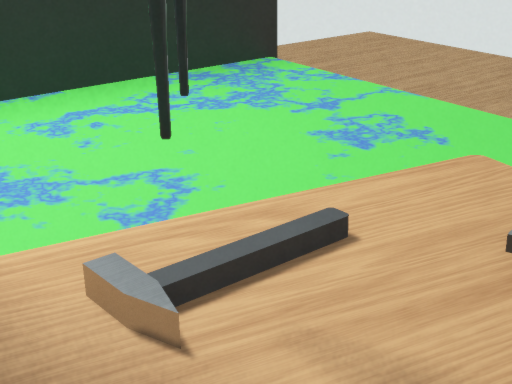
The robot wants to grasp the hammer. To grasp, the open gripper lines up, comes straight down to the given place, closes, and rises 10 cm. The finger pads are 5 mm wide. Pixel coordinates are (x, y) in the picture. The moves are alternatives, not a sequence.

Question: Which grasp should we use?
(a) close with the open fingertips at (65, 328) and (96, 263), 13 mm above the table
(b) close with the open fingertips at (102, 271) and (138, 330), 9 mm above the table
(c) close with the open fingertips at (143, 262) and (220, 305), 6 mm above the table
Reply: (c)
